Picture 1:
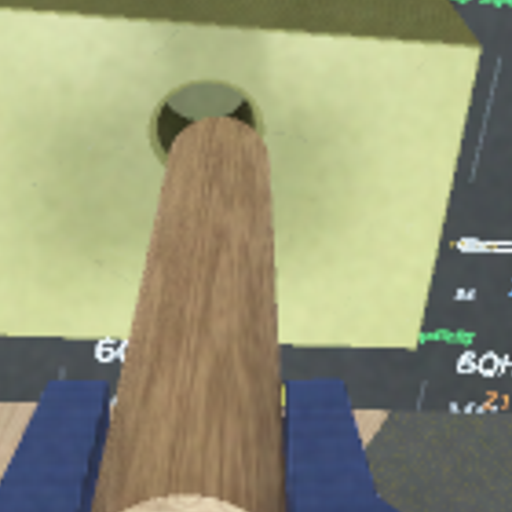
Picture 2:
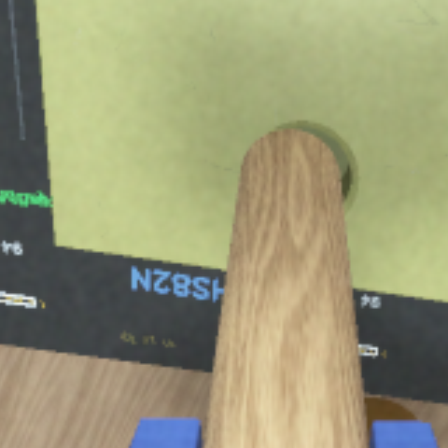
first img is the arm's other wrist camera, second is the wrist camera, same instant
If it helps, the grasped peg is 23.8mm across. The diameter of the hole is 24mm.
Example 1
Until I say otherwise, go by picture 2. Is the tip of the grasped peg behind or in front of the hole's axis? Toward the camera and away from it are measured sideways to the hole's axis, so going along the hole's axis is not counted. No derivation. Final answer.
In front
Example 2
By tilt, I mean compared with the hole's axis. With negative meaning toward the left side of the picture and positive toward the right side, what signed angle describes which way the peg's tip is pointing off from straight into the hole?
-5°
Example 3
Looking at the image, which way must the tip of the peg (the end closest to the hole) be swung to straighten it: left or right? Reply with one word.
right
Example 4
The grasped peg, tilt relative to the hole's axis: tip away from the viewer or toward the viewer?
Toward
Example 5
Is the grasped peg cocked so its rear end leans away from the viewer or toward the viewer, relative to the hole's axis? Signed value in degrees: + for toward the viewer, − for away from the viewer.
-7
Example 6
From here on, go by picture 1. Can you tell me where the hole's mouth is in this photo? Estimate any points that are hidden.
(206, 131)
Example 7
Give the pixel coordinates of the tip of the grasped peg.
(219, 164)
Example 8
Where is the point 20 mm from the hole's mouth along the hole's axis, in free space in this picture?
(208, 175)
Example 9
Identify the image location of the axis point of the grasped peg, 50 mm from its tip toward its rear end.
(209, 276)
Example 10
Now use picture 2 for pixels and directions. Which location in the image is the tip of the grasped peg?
(290, 179)
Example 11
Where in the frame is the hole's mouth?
(303, 179)
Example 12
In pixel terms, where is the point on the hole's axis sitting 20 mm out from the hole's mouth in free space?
(298, 205)
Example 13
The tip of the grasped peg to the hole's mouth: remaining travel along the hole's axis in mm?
10.8 mm
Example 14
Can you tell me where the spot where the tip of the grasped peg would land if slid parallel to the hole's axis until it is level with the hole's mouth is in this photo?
(293, 167)
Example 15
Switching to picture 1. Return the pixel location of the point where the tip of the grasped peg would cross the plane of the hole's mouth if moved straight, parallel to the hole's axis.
(217, 141)
